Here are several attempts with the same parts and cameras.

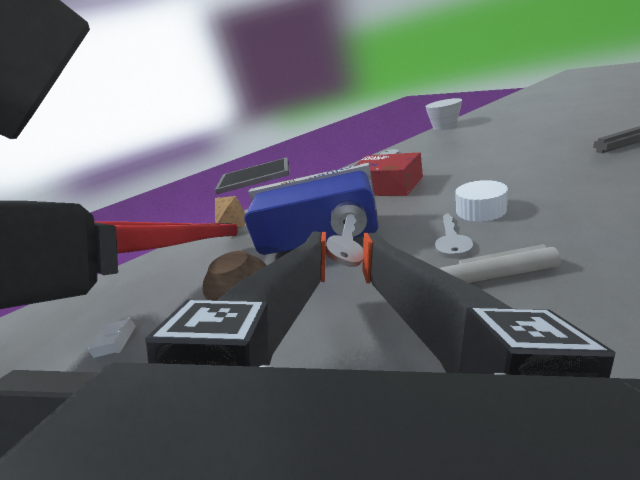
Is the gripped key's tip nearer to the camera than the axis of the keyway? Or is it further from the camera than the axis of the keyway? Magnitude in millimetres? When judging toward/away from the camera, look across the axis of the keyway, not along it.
nearer, 3 mm
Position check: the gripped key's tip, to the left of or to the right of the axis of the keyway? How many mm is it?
right, 2 mm
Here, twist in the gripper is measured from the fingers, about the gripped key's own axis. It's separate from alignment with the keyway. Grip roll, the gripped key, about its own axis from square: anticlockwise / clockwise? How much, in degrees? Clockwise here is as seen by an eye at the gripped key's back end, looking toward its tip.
clockwise, 17.8 degrees
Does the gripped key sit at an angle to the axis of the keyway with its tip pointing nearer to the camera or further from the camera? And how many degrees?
nearer, 0.1 degrees
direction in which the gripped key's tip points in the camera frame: [0.18, -0.50, 0.85]

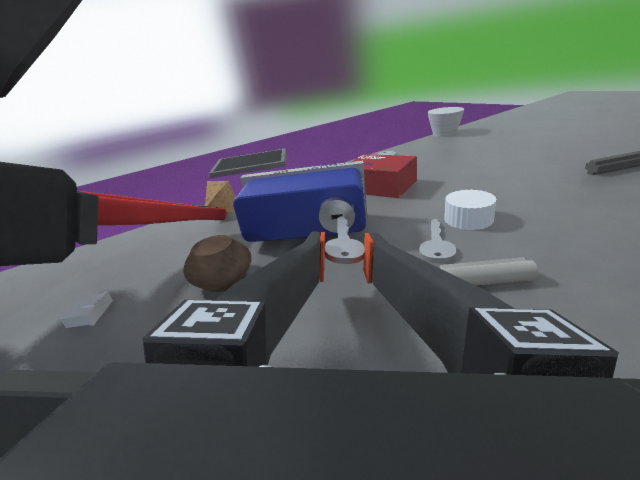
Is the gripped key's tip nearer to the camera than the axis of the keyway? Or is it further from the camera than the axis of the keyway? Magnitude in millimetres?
0 mm
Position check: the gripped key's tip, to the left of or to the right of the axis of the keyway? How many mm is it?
right, 3 mm
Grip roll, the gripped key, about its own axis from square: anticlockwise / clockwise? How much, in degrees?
0.0 degrees
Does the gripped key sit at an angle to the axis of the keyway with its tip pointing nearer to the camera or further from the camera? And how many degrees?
further, 1.3 degrees
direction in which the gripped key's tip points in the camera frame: [0.03, -0.47, 0.88]

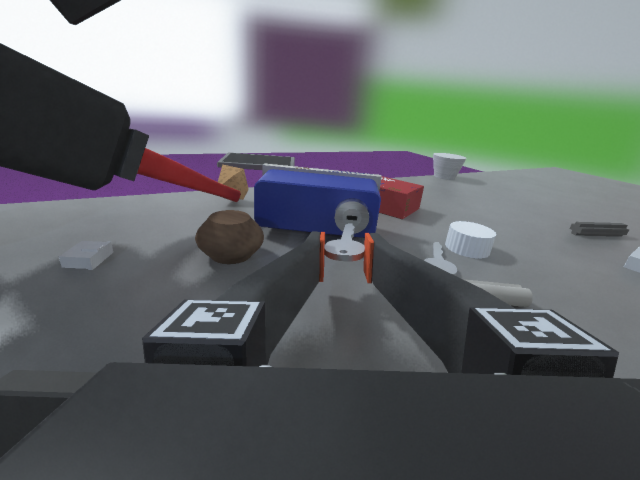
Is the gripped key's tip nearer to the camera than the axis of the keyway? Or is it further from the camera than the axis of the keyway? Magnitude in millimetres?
further, 1 mm
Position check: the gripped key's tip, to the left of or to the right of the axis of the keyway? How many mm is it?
left, 1 mm
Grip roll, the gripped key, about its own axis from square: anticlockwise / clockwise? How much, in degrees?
clockwise, 0.4 degrees
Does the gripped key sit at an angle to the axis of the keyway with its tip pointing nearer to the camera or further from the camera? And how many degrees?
further, 3.2 degrees
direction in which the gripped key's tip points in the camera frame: [0.16, -0.36, 0.92]

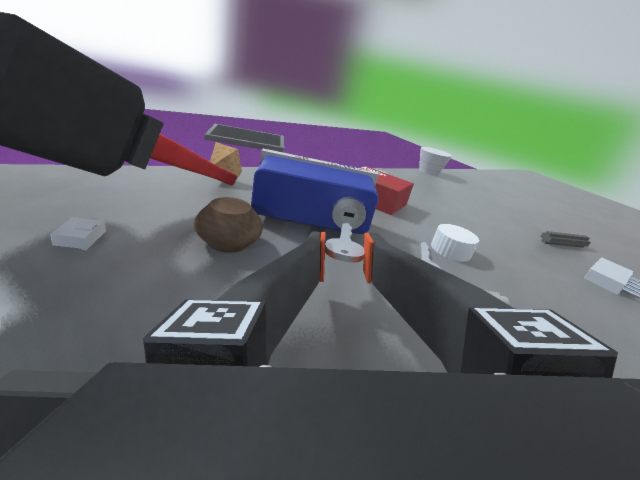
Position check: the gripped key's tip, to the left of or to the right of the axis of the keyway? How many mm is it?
left, 2 mm
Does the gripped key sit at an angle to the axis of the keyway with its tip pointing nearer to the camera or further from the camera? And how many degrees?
further, 7.5 degrees
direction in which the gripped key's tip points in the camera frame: [0.11, -0.36, 0.93]

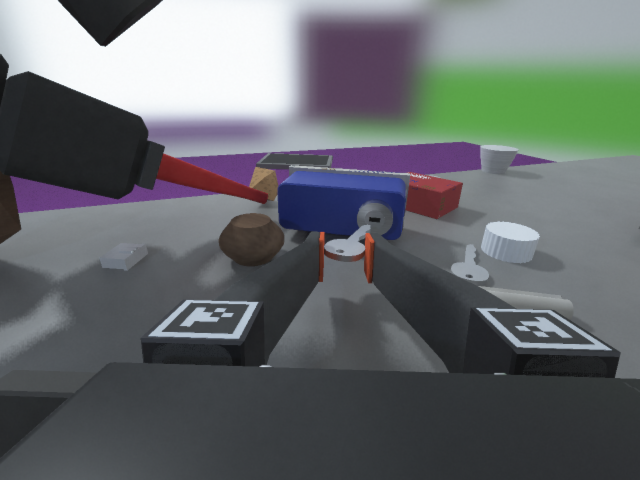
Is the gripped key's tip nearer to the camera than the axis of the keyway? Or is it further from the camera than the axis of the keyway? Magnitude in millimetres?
further, 2 mm
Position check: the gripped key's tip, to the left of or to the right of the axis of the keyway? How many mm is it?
left, 2 mm
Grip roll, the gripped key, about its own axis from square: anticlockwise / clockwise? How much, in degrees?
clockwise, 1.3 degrees
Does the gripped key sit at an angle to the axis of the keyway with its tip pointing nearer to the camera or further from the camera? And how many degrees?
further, 1.8 degrees
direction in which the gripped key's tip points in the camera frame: [0.43, -0.33, 0.84]

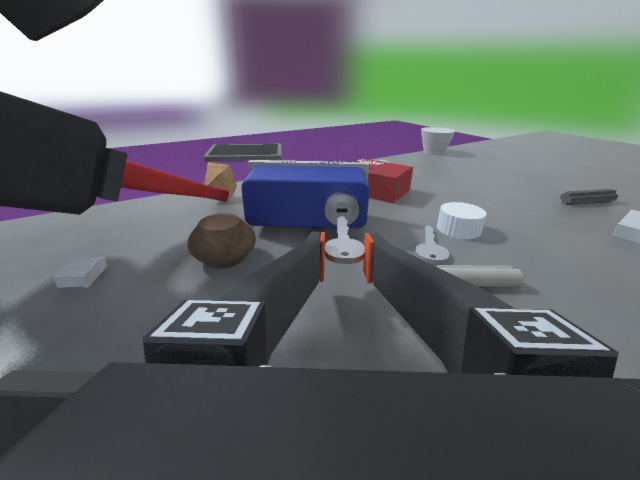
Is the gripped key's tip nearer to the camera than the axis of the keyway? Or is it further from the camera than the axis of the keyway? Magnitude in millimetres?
0 mm
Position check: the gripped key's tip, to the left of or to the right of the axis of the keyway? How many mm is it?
0 mm
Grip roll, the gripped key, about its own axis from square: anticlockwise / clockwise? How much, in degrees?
0.0 degrees
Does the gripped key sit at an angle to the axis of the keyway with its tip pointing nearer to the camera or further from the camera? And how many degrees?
0.0 degrees
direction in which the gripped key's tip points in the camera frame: [0.03, -0.47, 0.88]

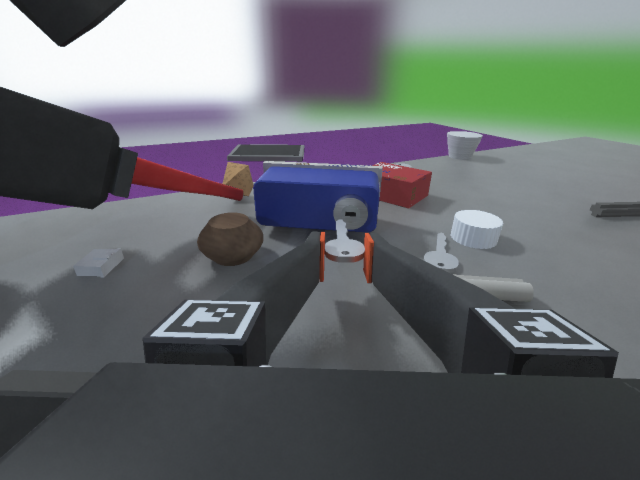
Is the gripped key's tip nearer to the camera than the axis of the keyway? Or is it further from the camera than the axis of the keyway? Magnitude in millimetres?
further, 1 mm
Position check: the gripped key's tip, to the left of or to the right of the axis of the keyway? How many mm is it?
left, 5 mm
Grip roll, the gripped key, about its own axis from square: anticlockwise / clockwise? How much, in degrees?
anticlockwise, 0.4 degrees
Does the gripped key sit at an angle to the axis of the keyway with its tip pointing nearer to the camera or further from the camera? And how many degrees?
further, 3.8 degrees
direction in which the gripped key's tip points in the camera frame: [0.00, -0.42, 0.91]
